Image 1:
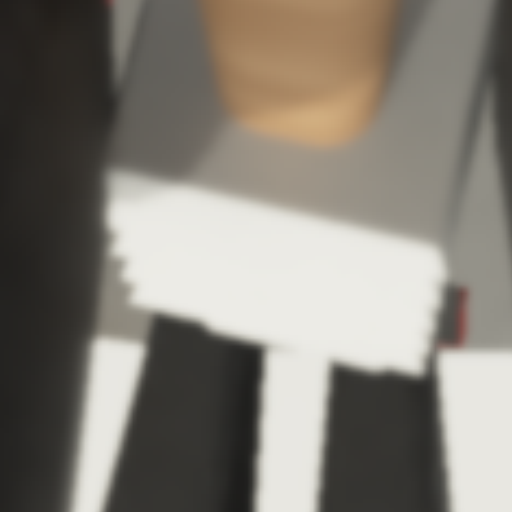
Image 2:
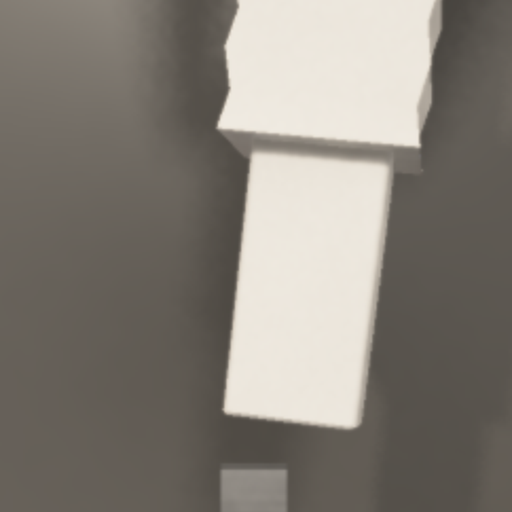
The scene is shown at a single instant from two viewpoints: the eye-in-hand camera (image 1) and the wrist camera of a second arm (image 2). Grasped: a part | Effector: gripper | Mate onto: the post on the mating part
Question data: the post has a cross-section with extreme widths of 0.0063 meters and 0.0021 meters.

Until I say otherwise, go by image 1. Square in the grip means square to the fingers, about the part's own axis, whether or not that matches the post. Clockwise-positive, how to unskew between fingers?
-15°
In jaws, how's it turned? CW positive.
+15°
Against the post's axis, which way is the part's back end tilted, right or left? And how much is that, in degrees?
Right, 7°
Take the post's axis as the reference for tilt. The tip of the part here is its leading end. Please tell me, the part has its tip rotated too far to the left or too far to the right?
Too far to the left.
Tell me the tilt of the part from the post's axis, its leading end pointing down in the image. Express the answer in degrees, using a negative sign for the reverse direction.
9
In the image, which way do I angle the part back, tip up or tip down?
Tip up
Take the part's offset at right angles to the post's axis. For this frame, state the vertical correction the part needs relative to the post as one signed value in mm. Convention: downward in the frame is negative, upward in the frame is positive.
+1.7 mm
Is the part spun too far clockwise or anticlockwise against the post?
clockwise
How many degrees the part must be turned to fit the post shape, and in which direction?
9° counterclockwise
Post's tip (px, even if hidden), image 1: (266, 267)
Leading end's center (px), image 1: (308, 290)
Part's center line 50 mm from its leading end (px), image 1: (304, 85)
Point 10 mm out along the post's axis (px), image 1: (243, 260)
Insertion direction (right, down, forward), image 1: [0.15, 0.19, 0.97]
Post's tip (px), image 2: (253, 466)
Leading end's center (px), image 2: (293, 420)
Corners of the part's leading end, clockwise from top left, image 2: (222, 414), (236, 410), (361, 426), (355, 430)
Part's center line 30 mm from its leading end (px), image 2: (333, 84)
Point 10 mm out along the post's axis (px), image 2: (253, 363)
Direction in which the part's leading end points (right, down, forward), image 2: [-0.11, 0.98, 0.18]
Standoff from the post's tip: 4.9 mm
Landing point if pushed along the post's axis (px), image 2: (293, 470)
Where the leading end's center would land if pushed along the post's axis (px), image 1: (318, 293)
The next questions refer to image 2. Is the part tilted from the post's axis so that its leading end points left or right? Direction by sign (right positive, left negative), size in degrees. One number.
-6
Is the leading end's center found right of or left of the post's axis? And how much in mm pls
Right, 3.8 mm
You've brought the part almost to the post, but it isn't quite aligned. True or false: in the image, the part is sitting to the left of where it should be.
False
